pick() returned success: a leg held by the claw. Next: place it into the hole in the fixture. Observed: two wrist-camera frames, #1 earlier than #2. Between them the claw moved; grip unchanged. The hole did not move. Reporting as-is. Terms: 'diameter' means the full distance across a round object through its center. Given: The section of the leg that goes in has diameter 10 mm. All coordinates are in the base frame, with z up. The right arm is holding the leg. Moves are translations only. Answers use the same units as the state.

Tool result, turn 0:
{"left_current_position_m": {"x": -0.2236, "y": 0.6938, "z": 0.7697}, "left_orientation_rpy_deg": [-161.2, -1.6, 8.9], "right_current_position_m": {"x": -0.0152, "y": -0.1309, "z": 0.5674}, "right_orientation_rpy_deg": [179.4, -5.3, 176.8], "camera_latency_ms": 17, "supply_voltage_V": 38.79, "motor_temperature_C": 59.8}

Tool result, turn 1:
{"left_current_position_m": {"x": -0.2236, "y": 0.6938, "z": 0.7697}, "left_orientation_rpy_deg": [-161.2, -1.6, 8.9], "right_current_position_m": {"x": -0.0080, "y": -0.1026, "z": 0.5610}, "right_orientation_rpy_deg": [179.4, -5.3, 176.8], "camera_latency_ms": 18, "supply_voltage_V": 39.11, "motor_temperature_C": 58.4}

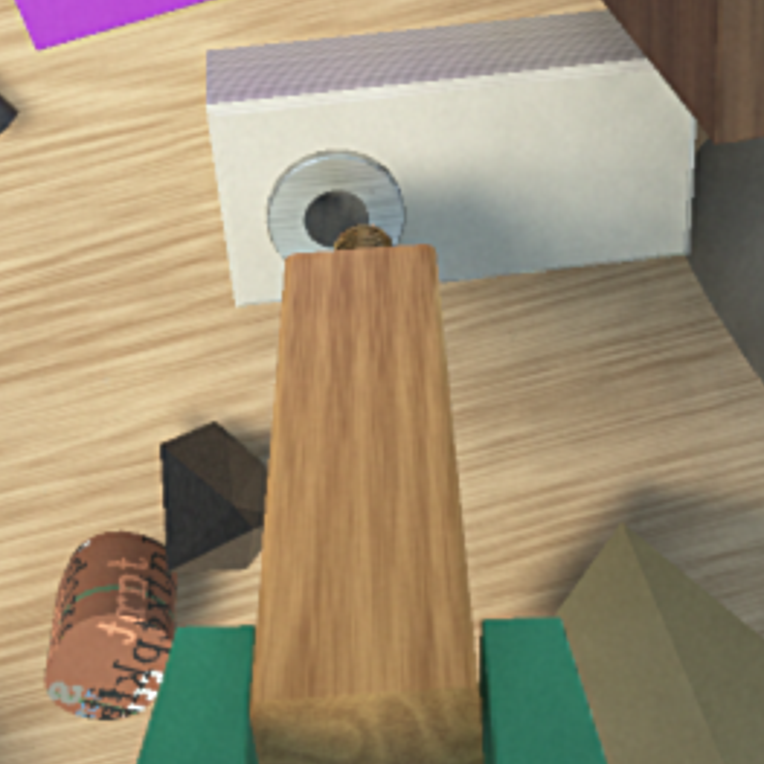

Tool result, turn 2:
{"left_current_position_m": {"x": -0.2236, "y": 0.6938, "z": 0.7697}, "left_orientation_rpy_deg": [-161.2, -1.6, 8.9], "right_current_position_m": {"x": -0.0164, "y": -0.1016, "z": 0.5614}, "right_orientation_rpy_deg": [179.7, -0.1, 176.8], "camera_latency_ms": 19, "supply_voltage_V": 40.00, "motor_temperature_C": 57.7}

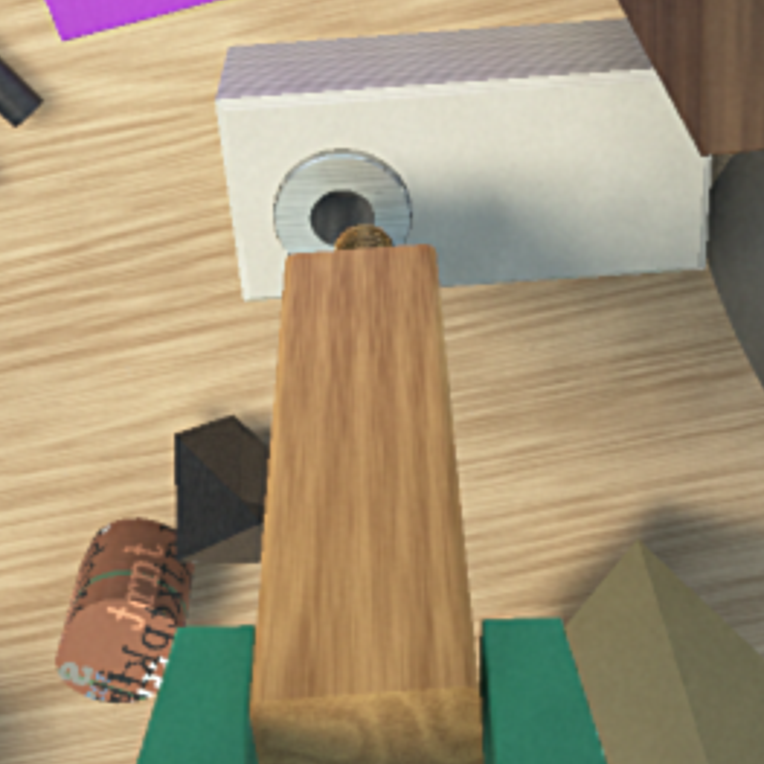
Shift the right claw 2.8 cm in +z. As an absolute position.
{"x": -0.0164, "y": -0.1016, "z": 0.5894}
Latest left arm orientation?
[-161.2, -1.6, 8.9]
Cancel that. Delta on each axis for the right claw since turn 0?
{"x": -0.0012, "y": 0.0293, "z": -0.0060}
